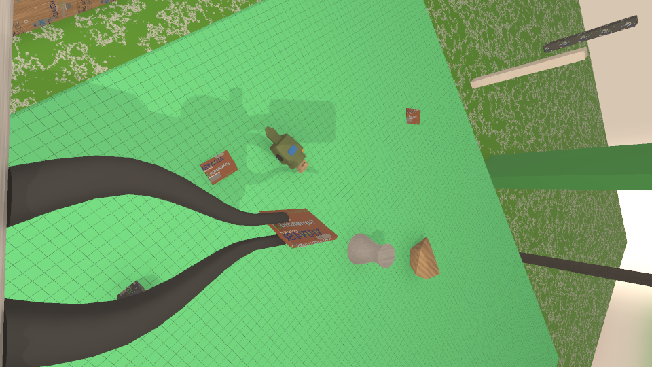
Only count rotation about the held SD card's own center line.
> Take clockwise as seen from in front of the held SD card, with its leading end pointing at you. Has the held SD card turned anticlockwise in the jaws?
Yes
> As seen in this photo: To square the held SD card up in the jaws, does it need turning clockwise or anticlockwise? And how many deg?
Anticlockwise, 31°
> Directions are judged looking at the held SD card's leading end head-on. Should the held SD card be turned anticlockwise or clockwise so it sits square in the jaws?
Clockwise
